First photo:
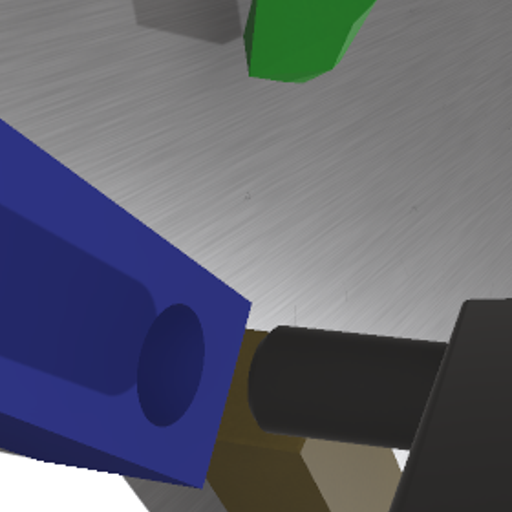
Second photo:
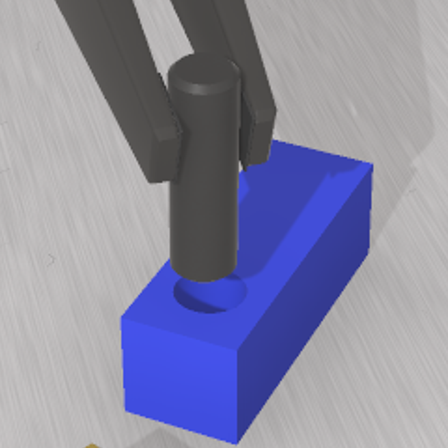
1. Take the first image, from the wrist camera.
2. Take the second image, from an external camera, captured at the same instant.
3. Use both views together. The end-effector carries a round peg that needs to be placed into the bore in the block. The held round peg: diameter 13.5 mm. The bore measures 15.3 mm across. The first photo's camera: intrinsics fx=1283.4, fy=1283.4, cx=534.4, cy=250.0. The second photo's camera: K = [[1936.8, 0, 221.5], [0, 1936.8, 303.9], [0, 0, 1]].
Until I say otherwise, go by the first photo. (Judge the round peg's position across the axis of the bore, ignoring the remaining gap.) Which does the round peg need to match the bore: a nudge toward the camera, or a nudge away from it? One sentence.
It needs a nudge toward the camera.
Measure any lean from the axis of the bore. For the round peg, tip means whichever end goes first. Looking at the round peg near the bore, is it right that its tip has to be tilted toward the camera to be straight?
No
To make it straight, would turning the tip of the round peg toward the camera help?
No
